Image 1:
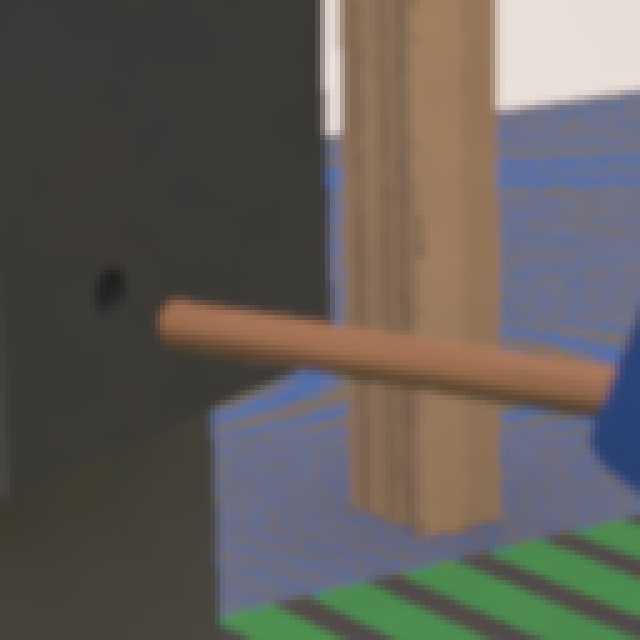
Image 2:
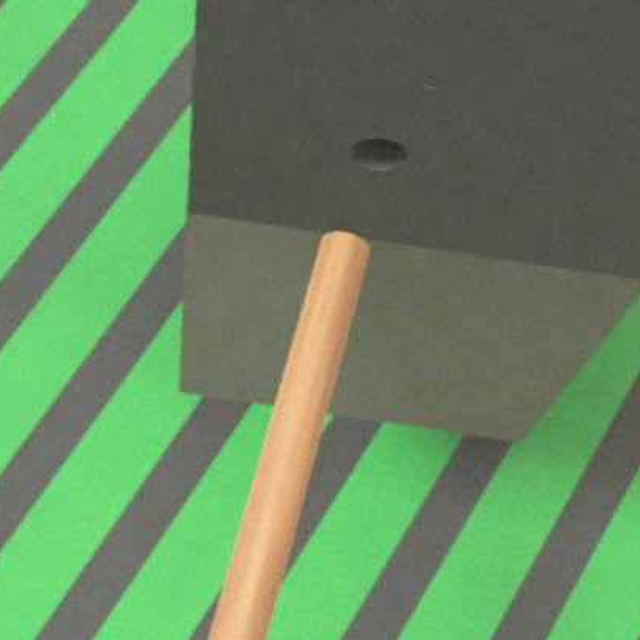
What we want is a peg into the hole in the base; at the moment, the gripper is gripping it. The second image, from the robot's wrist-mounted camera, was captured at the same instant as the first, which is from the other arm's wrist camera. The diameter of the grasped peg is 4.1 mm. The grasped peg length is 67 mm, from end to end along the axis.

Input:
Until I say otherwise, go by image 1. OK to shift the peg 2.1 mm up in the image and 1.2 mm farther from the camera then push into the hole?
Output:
Not yet. Swing the peg's tail end 8 deg farther from the camera, pivoting on its leading end. Then make that move, and slide it straight in.
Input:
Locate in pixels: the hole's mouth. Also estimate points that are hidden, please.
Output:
[111, 293]
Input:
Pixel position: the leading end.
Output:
[174, 325]
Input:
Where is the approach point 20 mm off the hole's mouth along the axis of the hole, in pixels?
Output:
[303, 315]
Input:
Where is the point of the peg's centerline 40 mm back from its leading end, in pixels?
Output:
[566, 386]
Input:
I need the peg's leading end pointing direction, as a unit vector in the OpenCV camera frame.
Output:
[-0.70, -0.13, 0.71]
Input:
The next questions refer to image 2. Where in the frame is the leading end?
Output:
[345, 245]
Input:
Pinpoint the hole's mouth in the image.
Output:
[379, 154]
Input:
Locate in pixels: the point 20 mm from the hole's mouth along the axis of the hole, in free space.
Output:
[355, 372]
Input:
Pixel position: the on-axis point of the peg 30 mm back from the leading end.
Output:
[252, 585]
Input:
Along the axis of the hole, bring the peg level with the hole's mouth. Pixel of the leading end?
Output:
[355, 162]
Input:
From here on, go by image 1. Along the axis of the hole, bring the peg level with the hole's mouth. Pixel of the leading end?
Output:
[100, 316]
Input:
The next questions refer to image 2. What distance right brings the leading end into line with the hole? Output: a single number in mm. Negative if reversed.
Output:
1.9
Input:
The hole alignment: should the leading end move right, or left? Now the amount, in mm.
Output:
right, 1.9 mm
